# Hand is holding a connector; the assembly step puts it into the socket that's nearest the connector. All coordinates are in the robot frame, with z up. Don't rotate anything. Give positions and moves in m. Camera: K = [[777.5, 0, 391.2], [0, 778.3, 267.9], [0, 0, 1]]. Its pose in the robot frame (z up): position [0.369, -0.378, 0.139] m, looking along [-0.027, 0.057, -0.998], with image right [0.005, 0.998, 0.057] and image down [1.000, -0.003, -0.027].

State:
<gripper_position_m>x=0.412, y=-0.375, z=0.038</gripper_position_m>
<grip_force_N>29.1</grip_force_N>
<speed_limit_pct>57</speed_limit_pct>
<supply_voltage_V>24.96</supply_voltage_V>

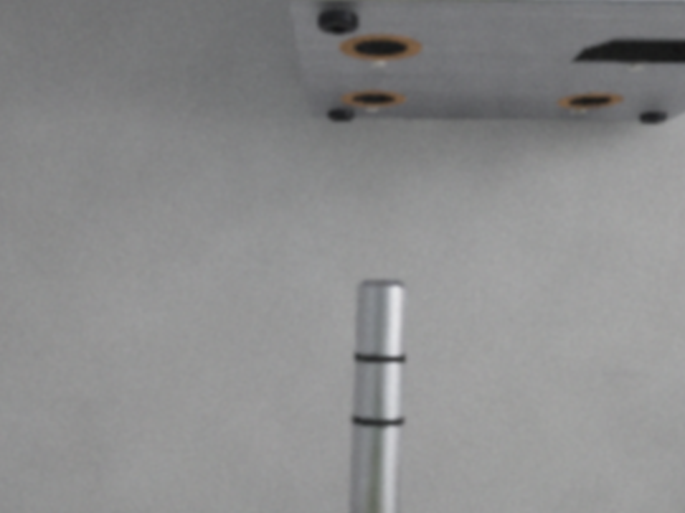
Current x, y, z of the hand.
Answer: x=0.412, y=-0.375, z=0.038
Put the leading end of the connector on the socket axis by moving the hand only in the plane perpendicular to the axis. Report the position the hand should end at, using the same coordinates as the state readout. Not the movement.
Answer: x=0.412, y=-0.375, z=0.037
